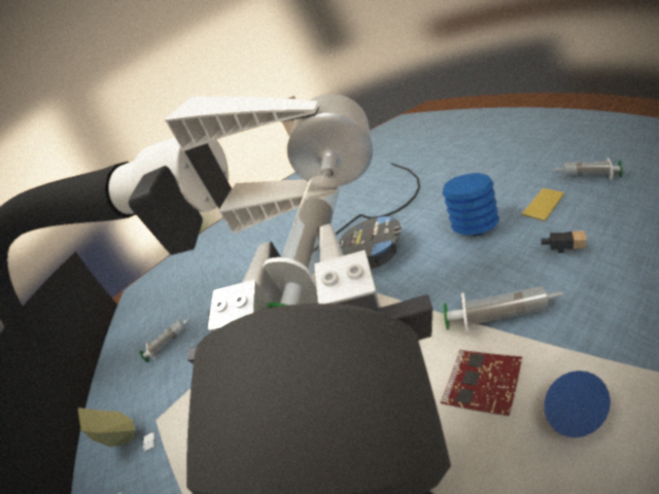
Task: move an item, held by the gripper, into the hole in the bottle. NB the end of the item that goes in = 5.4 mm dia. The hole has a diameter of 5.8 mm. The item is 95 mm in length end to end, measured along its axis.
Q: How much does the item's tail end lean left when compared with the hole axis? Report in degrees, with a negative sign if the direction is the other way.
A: 8

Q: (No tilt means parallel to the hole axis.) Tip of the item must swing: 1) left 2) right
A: 1

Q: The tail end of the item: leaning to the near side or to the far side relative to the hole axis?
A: far side

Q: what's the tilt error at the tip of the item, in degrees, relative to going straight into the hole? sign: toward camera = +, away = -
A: +3°
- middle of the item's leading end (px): x=328, y=172
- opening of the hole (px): x=328, y=173
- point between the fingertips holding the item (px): x=299, y=245
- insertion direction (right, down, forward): [0.03, -0.75, 0.66]
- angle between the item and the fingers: 17 deg
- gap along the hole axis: 0.4 mm
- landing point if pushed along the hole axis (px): x=328, y=171
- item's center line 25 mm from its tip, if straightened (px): x=326, y=198
